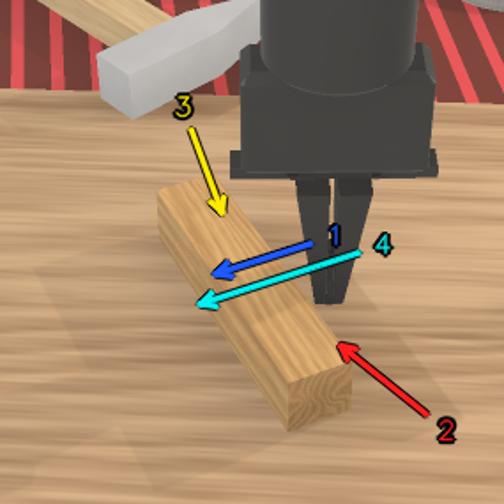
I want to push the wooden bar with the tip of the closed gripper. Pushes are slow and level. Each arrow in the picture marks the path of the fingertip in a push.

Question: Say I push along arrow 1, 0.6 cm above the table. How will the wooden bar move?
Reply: It slides, and turns counterclockwise by about 25° (seen from above).
